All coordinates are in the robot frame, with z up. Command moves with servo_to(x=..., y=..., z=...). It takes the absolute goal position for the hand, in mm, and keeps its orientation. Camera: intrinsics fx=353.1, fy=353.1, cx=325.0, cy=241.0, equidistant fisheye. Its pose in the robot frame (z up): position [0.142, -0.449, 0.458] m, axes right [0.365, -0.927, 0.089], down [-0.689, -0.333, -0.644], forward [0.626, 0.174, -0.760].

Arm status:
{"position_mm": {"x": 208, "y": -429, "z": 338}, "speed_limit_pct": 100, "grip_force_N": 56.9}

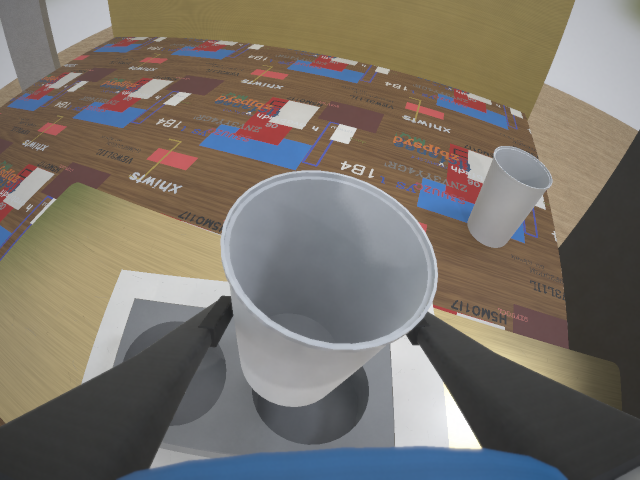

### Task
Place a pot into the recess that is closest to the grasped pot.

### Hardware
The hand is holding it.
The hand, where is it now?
{"x": 208, "y": -429, "z": 338}

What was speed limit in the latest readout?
100%

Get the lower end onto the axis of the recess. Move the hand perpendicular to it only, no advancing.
servo_to(x=203, y=-443, z=338)
